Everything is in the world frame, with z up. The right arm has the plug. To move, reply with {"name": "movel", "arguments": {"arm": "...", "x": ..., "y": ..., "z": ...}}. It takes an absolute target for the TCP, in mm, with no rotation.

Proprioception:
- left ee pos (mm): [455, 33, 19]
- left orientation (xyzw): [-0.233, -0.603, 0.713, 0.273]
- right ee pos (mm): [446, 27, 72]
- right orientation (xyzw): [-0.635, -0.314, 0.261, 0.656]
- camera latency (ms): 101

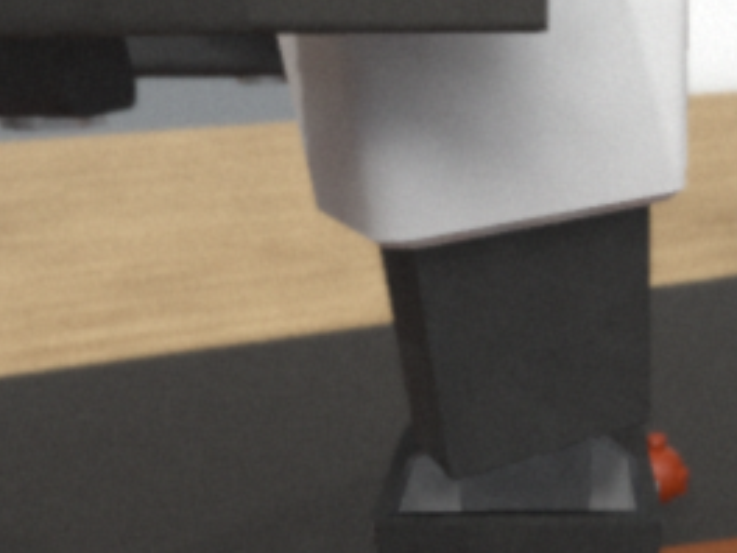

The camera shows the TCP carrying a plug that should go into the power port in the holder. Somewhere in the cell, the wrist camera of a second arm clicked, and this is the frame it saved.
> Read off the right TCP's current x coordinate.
446 mm
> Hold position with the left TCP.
{"name": "movel", "arguments": {"arm": "left", "x": 455, "y": 33, "z": 19}}
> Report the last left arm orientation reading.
[-0.233, -0.603, 0.713, 0.273]
